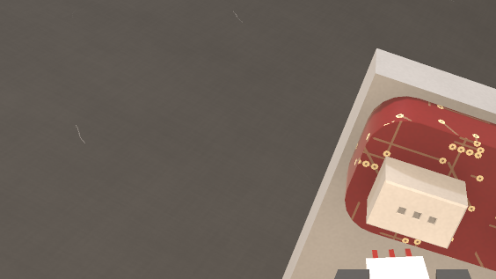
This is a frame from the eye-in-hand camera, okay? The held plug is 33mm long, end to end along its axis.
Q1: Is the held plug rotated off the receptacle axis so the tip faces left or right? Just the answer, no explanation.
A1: left
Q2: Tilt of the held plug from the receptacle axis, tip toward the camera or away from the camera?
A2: away
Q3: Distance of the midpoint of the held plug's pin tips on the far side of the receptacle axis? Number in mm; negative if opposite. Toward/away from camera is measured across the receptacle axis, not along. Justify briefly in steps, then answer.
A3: Tip at [391, 251], receptacle at [416, 216]
Gap along the axis ≈ 5.3 mm
Pushed straight in, it lands at [391, 236]
Its miss has a component of 19.9 px away from the camera
Scale that way ≈ 3.83 px/mm
Offset = 19.9 / 3.83 = 5.2 mm
Answer: 5.2
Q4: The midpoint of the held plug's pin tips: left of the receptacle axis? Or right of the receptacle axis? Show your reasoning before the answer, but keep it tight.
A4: Tip at [391, 251], receptacle at [416, 216]
Gap along the axis ≈ 5.3 mm
Pushed straight in, it lands at [391, 236]
Its miss has a component of 25.9 px left
Scale that way ≈ 4.64 px/mm
Offset = 25.9 / 4.64 = 5.6 mm
Answer: left
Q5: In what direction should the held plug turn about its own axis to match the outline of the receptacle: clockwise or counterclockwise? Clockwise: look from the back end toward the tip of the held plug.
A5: clockwise
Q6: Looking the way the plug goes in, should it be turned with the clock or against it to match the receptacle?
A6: With it
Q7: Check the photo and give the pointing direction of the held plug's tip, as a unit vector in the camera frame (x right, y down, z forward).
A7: [-0.09, -0.12, 0.99]
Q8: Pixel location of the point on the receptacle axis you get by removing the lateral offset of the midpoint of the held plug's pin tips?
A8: [417, 231]
